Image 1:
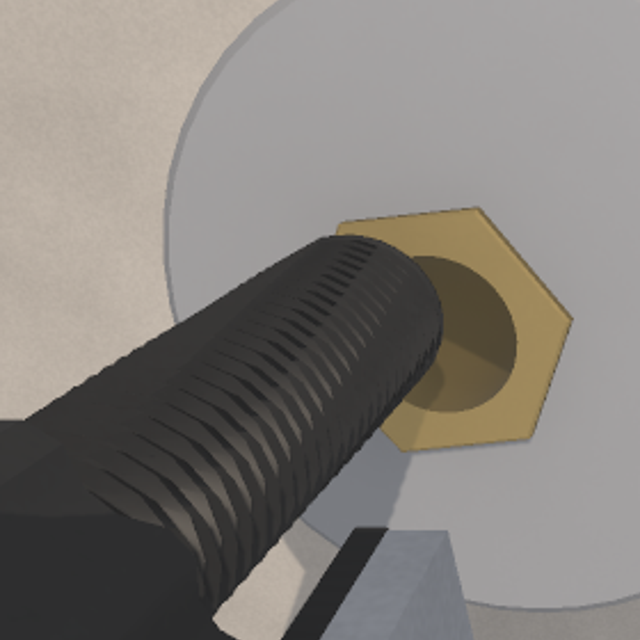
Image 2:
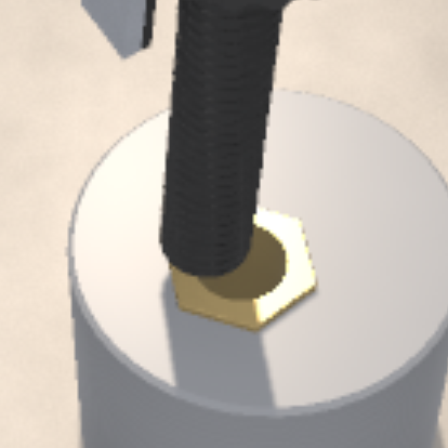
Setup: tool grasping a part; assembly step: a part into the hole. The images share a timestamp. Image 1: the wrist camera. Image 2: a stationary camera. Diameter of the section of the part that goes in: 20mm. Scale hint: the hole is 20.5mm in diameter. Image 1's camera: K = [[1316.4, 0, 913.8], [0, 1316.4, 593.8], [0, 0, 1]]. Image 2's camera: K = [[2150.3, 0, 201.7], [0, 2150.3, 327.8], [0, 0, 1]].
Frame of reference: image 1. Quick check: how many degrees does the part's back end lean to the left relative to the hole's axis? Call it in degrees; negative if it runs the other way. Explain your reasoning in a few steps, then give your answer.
Tip at (364, 313)
50 mm back along its center line: (200, 452)
If it were straight, that would be at (166, 443)
The difference has a component of 31.6 px to the right
At about 11.39 px/mm, that's 31.6 / 11.39 = 2.8 mm
Its back end leans asin(2.8 / 50) = 3° that way, so its tip points to the left
Final answer: -3

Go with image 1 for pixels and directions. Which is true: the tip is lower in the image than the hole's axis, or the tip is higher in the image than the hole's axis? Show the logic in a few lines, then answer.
Tip at (364, 313), hole at (436, 336)
Gap along the axis ≈ 6.5 mm
Pushed straight in, it lands at (382, 301)
Its miss has a component of 35.7 px toward the top of the picture
Scale that way ≈ 7.85 px/mm
Offset = 35.7 / 7.85 = 4.5 mm
Final answer: higher

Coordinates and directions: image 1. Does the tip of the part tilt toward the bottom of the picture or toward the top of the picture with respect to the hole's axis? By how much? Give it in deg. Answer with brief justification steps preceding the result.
Tip at (364, 313)
50 mm back along its center line: (200, 452)
If it were straight, that would be at (166, 443)
The difference has a component of 9.8 px toward the bottom of the picture
At about 11.03 px/mm, that's 9.8 / 11.03 = 0.9 mm
Its back end leans asin(0.9 / 50) = 1° that way, so its tip points toward the top of the picture
Final answer: up, 1°
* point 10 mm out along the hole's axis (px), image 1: (411, 356)
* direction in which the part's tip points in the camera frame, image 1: [-0.08, -0.44, 0.89]
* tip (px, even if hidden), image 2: (205, 242)
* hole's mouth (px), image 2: (240, 261)
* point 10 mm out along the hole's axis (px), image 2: (241, 234)
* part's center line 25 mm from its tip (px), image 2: (212, 169)
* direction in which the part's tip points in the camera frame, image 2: [-0.06, 0.56, 0.83]
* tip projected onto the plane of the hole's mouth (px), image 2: (204, 260)

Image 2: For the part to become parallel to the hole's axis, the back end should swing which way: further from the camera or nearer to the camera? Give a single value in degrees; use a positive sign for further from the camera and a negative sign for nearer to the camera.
-1

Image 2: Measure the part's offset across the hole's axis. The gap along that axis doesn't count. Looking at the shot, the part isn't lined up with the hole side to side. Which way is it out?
Left

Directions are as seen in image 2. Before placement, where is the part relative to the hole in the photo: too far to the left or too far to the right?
It's too far to the left.
